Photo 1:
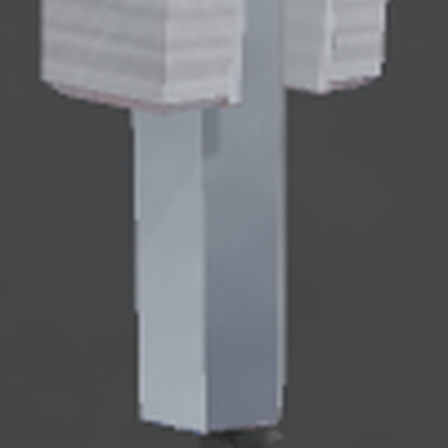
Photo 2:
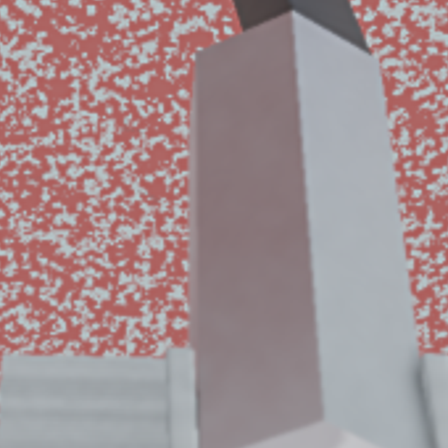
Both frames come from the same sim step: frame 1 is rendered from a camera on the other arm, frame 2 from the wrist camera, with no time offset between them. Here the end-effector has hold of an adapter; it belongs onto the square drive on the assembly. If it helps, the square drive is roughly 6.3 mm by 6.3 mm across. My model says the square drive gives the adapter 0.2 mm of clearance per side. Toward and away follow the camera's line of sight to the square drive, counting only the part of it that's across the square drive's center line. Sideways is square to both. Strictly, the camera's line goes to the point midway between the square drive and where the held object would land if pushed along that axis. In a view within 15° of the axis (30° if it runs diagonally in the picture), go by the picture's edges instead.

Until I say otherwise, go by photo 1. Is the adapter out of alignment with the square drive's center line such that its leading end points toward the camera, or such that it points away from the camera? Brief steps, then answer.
If it were straight, the adapter would be seen about 80° from end-on
It's seen about 72° from end-on
Its rear end leans 80 - 72 = 8° toward the camera, so its leading end points away from the camera
Final answer: away
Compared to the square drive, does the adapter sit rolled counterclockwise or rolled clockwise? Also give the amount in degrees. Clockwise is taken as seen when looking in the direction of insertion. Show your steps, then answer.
Across its leading end, its midline runs from (145, 419) to (279, 401)
Matched to the square drive, that would run from (150, 423) to (273, 398)
So it's rolled about 9° clockwise
Final answer: clockwise, 9°
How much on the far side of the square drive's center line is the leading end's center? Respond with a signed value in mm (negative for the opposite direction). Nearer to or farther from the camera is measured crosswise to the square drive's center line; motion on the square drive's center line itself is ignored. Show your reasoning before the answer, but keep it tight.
Photo 1: leading end at (213, 410), square drive at (242, 426)
Photo 2: leading end at (281, 97), square drive at (323, 93)
Let g be the gap along the axis, d the offset away from photo 1's camera, and s the offset to the right in photo 1
s ≈ -2.8 mm
In photo 1 it looks 1.5 mm out along the axis: 0.98 g + 0.19 d = 1.5
In photo 2 it looks -2.9 mm across the axis (right is positive): 0.98 d + 0.21 s = -2.9
Solving: g = 2.0 mm, d = -2.4 mm
Final answer: -2.4
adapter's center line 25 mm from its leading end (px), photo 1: (210, 160)
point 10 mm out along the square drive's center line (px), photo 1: (245, 328)
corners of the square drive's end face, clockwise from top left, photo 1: (205, 424), (249, 420), (279, 428), (235, 433)
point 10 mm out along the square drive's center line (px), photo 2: (351, 168)
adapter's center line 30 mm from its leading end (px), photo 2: (300, 377)
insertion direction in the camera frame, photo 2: [-0.07, -0.61, 0.79]
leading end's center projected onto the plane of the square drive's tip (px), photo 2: (277, 83)
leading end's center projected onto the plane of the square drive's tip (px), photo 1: (213, 429)
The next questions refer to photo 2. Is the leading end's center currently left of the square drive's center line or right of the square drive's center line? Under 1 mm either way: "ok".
left
